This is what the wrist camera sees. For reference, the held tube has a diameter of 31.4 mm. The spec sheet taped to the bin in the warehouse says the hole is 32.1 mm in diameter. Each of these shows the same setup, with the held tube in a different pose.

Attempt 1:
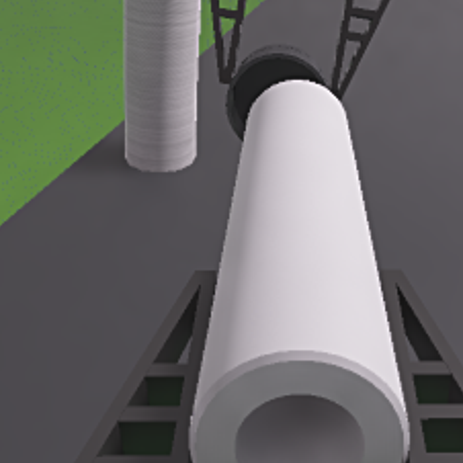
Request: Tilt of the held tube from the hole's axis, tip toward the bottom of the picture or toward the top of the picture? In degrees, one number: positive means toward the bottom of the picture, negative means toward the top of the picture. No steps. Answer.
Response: -5

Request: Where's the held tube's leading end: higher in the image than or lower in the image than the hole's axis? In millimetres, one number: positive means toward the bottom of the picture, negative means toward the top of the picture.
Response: 3.4

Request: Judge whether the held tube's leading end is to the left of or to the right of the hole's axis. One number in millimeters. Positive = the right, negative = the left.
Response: 6.4

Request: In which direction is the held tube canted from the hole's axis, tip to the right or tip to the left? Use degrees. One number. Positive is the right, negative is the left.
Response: 0
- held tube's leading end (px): (297, 128)
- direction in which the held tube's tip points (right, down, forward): [-0.02, -0.33, 0.94]

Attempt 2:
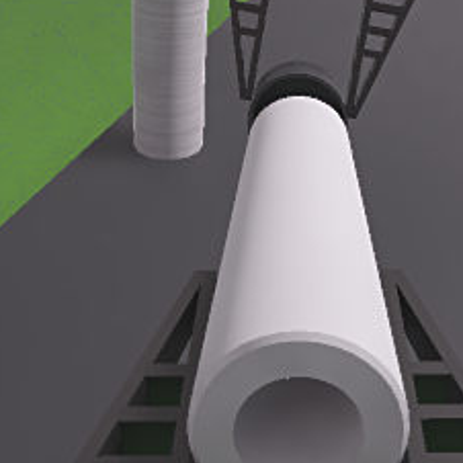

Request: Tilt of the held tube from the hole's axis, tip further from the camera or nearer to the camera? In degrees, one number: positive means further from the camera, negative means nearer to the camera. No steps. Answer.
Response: 0

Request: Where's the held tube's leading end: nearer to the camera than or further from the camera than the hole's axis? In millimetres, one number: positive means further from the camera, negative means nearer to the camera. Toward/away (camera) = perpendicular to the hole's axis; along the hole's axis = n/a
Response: -0.1

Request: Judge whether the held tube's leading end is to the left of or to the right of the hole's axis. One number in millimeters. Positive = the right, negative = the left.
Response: 0.3

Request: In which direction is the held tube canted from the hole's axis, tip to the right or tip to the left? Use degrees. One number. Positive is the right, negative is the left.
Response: 0
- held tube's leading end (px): (298, 144)
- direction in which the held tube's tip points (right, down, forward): [-0.01, -0.27, 0.96]

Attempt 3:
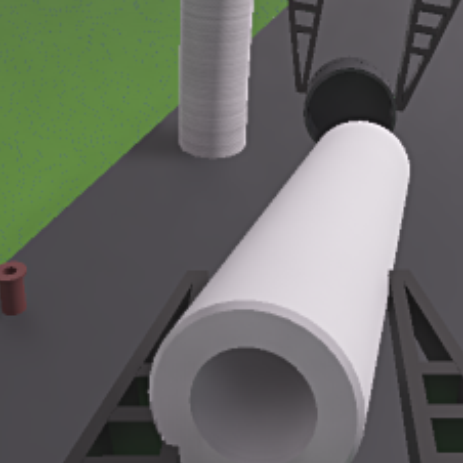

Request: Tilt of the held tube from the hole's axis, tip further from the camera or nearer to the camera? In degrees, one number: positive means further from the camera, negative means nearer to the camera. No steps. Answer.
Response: 5

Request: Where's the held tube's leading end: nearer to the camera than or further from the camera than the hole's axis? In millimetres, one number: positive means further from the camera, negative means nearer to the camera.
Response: 6.2

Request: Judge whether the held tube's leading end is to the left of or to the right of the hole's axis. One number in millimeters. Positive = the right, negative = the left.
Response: 1.5

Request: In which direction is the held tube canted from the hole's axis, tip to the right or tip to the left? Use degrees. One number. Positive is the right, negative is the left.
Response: 8
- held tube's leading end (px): (359, 170)
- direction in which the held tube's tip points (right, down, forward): [0.18, -0.18, 0.97]

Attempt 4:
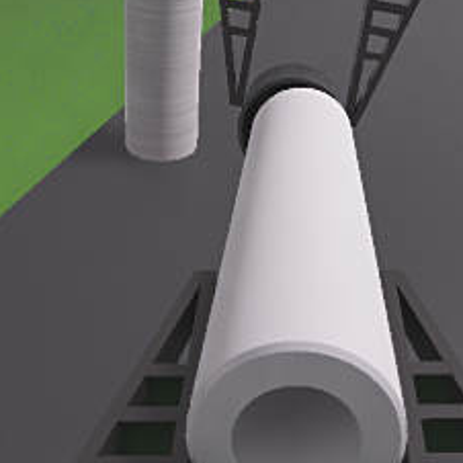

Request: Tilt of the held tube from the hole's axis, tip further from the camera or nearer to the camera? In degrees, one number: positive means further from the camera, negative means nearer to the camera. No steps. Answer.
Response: -2

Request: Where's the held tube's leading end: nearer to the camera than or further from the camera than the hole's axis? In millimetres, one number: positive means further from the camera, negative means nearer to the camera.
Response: 0.4

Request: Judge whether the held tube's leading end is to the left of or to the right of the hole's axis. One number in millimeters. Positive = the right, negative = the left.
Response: 2.9

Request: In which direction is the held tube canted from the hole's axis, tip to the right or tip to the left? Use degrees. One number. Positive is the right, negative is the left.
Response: 1
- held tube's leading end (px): (301, 136)
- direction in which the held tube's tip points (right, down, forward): [-0.01, -0.30, 0.95]

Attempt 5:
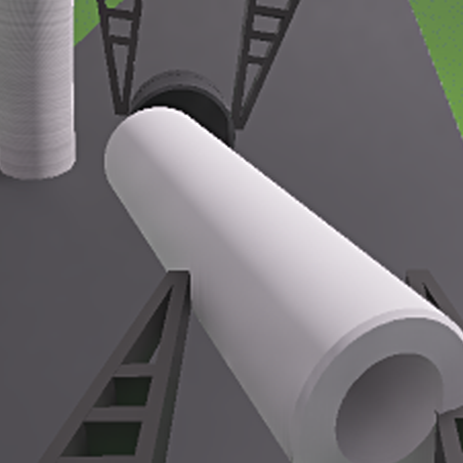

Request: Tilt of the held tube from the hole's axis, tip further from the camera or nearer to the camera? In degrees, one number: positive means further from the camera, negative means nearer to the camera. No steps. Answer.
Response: 1

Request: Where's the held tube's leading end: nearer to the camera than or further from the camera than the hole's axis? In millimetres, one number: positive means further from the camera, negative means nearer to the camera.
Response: 2.4

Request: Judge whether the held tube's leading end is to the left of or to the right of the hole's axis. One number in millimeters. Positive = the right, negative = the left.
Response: -7.4

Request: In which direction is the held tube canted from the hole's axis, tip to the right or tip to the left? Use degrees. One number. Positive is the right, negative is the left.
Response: -15
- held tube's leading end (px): (156, 157)
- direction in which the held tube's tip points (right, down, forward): [-0.43, -0.23, 0.87]

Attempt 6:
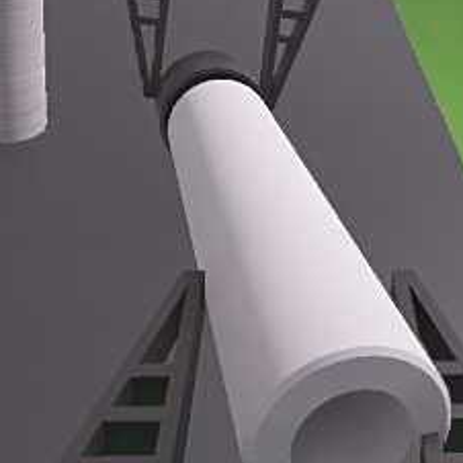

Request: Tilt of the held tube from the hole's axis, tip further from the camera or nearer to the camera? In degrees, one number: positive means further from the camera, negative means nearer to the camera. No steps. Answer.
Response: 0

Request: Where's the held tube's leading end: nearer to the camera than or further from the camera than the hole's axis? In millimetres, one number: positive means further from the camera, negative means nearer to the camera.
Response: 0.0

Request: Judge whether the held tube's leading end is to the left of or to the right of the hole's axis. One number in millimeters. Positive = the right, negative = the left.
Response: 0.1

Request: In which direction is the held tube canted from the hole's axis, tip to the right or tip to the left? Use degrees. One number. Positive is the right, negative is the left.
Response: 0
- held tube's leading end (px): (219, 128)
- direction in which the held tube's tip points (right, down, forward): [-0.25, -0.33, 0.91]

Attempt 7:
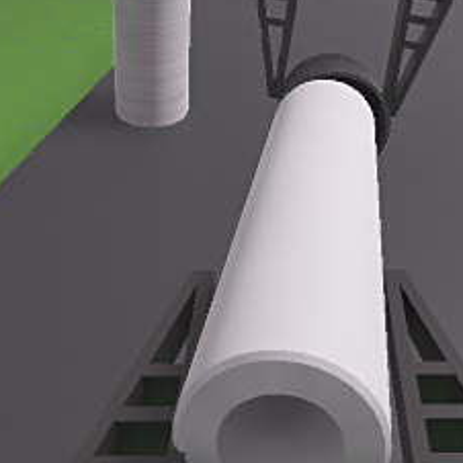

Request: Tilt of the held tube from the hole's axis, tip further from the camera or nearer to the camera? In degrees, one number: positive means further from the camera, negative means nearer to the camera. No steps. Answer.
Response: 2

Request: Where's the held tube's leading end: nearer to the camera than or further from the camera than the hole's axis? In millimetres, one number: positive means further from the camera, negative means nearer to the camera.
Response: -1.0

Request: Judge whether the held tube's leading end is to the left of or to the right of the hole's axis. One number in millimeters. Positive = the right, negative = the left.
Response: -3.8

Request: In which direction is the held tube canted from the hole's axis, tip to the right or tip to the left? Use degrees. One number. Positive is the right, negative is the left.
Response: 7
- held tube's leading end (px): (324, 128)
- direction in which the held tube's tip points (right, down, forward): [0.06, -0.33, 0.94]

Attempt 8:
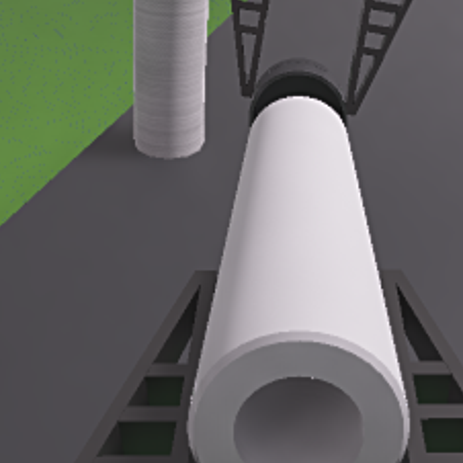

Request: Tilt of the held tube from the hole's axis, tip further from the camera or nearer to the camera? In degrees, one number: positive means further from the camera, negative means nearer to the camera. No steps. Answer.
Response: 0

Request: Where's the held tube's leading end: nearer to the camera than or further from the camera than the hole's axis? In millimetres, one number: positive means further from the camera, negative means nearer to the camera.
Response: 0.0

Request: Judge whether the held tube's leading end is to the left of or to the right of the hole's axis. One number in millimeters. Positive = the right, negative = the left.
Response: 0.0

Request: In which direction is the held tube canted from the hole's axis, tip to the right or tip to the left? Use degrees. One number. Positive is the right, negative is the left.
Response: 0
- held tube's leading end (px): (298, 144)
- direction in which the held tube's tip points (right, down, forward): [-0.02, -0.27, 0.96]
